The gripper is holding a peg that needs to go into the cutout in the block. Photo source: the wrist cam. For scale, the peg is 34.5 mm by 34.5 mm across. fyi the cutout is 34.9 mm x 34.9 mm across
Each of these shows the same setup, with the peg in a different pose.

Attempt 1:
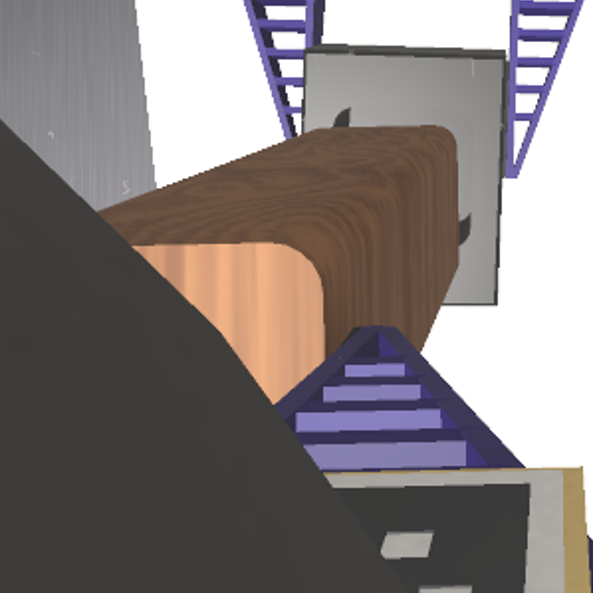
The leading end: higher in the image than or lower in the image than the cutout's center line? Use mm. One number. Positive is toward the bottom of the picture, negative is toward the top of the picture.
0.5
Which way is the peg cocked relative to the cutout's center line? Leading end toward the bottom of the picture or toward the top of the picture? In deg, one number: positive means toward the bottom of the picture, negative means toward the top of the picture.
2
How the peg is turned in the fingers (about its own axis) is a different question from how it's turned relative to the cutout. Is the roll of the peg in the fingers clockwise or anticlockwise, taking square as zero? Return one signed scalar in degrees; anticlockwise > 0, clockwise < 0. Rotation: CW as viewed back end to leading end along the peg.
0
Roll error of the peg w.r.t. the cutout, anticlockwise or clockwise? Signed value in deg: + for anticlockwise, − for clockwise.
3
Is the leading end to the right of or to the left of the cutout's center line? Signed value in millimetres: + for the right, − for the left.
-2.3
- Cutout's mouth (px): (402, 178)
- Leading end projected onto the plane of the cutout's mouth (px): (393, 180)
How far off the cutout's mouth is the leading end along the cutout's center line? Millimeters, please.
Unclear from nearly end-on: probably 23 to 48 mm. A side view would settle it.

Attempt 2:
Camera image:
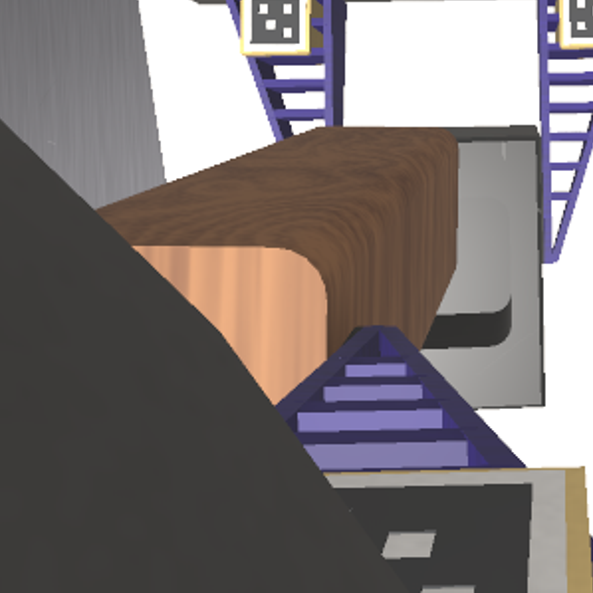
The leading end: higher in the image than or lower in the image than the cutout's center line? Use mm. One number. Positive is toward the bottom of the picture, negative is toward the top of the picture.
-18.3
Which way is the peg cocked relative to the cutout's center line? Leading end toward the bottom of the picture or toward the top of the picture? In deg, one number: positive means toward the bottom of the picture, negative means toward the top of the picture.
0
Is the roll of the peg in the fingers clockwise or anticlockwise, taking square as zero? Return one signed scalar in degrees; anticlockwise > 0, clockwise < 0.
-2
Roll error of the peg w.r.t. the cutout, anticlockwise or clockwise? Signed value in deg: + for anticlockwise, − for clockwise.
-2
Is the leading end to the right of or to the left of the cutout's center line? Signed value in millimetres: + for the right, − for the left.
-11.4
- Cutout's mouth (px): (435, 273)
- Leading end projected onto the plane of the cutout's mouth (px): (386, 195)
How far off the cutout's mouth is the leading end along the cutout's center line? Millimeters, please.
Unclear from nearly end-on: probably 8 to 31 mm. A side view would settle it.

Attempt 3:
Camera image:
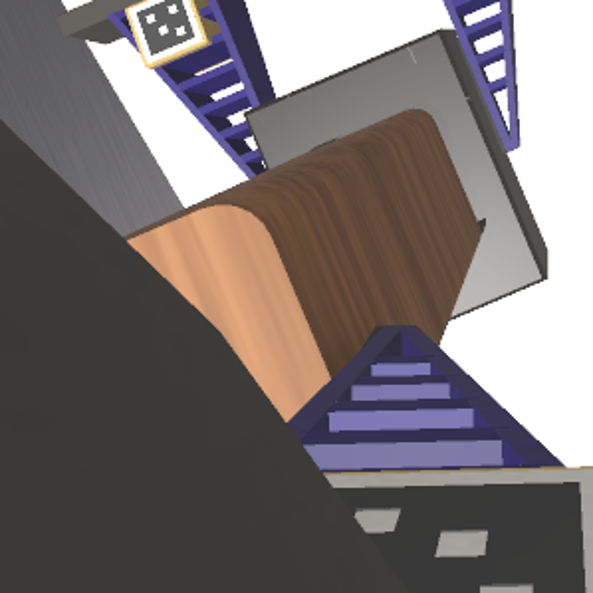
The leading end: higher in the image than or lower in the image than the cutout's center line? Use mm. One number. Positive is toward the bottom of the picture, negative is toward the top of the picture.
0.1
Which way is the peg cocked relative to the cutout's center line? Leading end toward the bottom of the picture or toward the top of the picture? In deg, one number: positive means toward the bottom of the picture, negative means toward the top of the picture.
0
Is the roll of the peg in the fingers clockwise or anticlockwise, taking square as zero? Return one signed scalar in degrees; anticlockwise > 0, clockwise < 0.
22
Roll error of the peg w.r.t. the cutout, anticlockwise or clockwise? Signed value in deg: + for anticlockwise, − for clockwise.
0
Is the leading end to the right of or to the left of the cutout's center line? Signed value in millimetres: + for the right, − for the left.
0.1
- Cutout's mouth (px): (394, 194)
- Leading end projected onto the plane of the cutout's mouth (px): (394, 195)
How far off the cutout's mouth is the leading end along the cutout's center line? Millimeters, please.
Unclear from nearly end-on: probably 7 to 31 mm. A side view would settle it.
